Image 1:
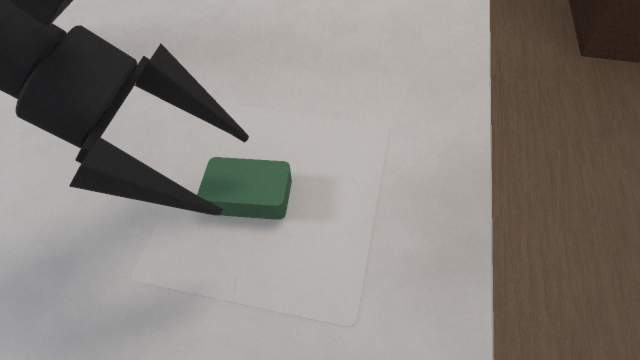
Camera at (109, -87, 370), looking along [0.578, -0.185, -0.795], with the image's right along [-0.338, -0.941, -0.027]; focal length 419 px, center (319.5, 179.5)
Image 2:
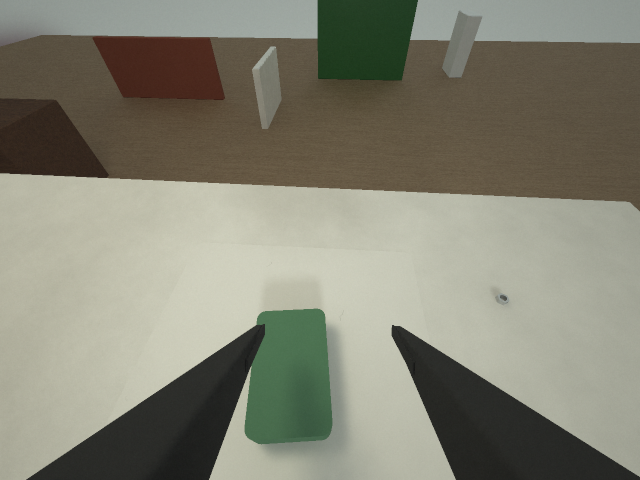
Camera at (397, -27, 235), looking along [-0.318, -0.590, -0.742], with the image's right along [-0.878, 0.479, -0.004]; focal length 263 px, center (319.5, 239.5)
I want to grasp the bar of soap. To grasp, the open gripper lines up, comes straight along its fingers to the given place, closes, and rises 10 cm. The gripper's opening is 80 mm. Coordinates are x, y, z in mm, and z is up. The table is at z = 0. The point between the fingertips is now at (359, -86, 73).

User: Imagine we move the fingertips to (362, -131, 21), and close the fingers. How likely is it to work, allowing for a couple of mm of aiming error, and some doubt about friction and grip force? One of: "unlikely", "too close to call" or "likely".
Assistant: likely
